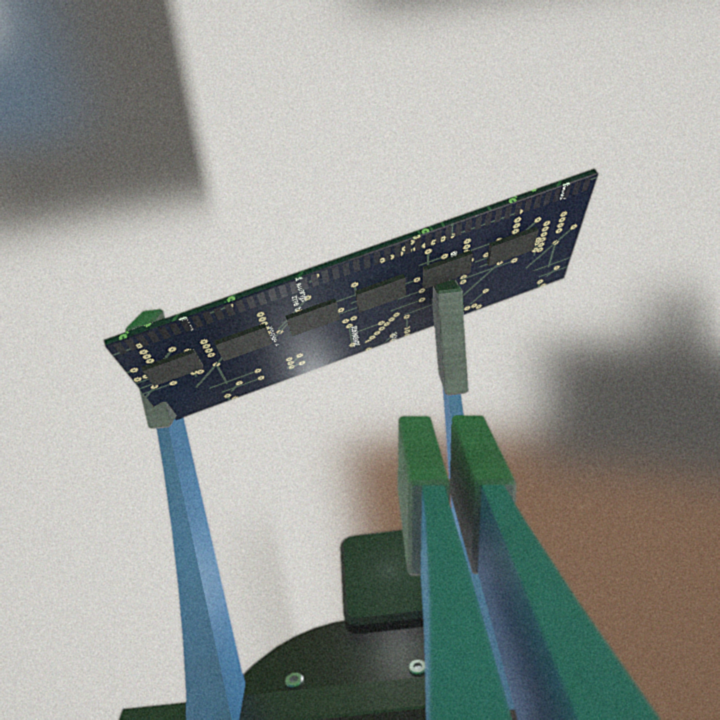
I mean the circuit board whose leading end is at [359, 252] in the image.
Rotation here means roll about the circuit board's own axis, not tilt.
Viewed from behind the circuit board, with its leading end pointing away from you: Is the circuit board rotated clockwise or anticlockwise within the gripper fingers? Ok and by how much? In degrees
Clockwise, 15.3°
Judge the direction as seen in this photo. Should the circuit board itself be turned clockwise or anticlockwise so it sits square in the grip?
Clockwise
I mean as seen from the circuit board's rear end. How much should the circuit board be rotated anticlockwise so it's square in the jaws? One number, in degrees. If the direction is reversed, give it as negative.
+15.3
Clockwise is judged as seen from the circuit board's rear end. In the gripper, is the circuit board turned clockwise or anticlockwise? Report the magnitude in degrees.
Clockwise, 15.3°
